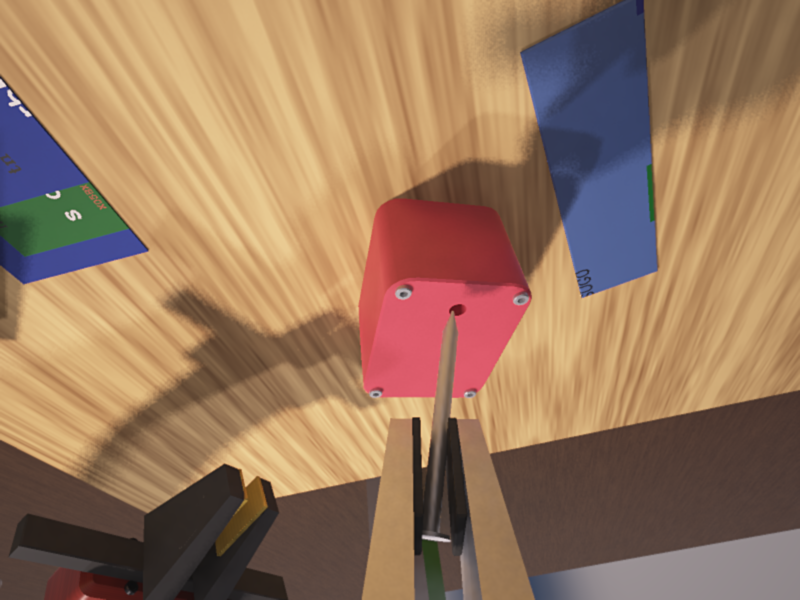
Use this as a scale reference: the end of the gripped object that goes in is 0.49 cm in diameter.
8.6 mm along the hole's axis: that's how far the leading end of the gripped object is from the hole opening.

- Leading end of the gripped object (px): (452, 311)
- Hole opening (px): (457, 310)
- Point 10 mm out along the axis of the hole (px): (463, 332)
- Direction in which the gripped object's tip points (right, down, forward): [0.15, -0.85, 0.50]
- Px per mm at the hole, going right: 2.9
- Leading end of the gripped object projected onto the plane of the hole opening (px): (447, 292)

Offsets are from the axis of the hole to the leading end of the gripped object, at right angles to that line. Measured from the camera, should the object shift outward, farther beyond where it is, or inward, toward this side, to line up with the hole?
Outward

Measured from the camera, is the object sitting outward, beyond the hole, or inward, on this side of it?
Inward

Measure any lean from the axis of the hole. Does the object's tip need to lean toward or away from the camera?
It needs to lean away from the camera.

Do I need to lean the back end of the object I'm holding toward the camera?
Yes.

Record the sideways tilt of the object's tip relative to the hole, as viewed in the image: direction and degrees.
Right, 17°

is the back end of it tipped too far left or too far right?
left
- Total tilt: 19°
